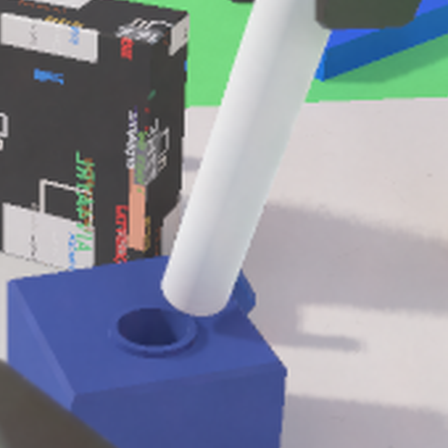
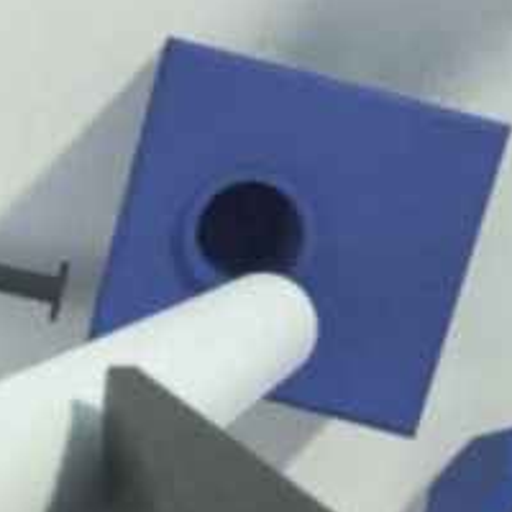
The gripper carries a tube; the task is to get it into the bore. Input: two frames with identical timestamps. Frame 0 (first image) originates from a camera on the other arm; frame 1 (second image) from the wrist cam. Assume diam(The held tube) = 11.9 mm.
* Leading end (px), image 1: [195, 289]
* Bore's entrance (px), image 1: [152, 327]
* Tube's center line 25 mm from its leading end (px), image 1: [229, 192]
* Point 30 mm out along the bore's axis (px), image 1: [158, 174]
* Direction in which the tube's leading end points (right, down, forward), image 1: [-0.10, 0.66, 0.74]
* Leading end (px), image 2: [264, 326]
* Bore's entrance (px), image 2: [250, 234]
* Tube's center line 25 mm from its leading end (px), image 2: [198, 365]
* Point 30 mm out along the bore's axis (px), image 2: [279, 271]
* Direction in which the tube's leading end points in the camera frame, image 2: [0.40, -0.11, 0.91]
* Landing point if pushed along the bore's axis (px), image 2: [260, 320]
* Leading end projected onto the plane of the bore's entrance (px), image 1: [194, 307]

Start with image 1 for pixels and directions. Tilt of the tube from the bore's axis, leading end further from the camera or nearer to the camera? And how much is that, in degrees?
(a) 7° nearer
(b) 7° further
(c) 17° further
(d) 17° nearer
c

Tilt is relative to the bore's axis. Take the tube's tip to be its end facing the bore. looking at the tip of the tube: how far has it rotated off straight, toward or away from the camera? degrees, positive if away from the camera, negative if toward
+17°

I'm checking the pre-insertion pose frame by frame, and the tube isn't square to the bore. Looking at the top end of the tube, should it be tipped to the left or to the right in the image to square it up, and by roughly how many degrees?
To the left, about 11°

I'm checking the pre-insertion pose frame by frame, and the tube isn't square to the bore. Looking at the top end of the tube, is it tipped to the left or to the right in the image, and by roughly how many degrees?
To the right, about 11°

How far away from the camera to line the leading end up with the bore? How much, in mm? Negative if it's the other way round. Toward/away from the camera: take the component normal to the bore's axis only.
-7.1

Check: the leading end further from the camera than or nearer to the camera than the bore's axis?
Further

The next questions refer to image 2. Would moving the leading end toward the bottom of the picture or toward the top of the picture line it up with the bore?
Up

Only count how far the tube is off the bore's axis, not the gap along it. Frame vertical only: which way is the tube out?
Toward the bottom
